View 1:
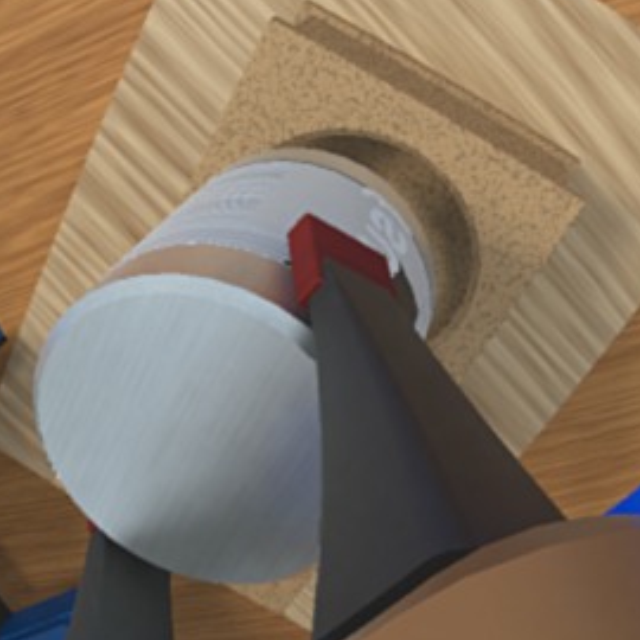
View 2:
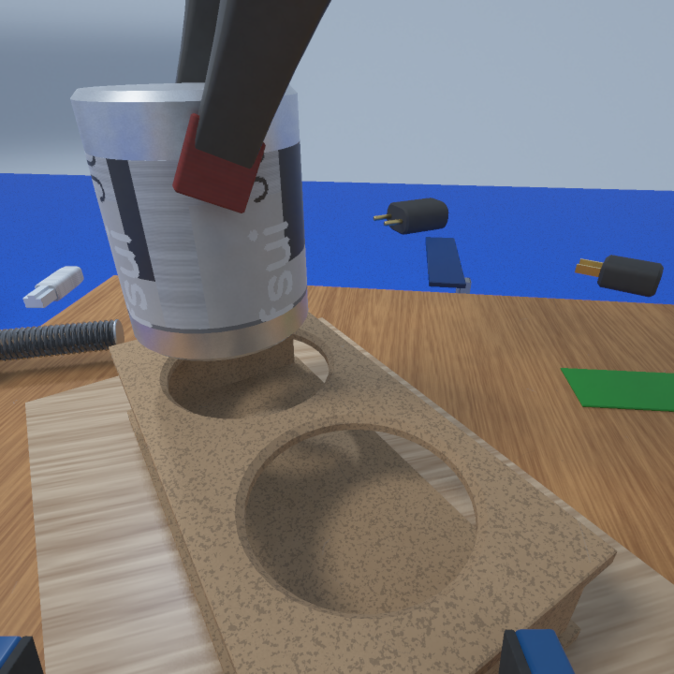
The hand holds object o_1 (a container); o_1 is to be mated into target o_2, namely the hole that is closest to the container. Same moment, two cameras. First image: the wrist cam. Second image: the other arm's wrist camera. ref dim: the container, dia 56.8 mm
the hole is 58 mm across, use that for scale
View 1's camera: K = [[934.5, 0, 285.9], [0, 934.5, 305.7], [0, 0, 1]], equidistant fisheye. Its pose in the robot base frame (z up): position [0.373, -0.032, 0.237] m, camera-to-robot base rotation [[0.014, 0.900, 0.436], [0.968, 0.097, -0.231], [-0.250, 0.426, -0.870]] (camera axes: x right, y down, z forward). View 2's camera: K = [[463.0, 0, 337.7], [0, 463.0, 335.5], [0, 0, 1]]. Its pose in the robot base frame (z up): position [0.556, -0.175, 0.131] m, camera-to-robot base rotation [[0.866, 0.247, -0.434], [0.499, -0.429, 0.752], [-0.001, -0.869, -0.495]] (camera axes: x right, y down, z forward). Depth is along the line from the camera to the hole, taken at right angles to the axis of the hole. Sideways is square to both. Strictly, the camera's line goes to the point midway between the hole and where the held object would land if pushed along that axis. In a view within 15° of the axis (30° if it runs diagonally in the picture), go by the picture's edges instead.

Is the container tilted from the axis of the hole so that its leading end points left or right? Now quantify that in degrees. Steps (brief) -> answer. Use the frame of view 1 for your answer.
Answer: Leading end at (305, 273)
50 mm back along its center line: (231, 390)
If it were straight, that would be at (235, 391)
The difference has a component of 4.8 px left
At about 5.97 px/mm, that's 4.8 / 5.97 = 0.8 mm
Its rear end leans asin(0.8 / 50) = 1° that way, so its leading end points right
=> 1 degree right
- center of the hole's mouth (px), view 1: (347, 257)
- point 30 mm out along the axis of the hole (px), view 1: (319, 312)
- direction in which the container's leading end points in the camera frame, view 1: [0.27, -0.42, 0.87]
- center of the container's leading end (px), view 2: (224, 317)
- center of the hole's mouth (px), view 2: (249, 363)
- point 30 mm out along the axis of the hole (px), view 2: (240, 287)
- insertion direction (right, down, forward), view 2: [0.00, 0.87, 0.50]
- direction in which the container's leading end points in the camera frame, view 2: [0.01, 0.86, 0.51]
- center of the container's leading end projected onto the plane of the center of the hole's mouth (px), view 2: (231, 367)
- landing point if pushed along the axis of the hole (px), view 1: (325, 239)
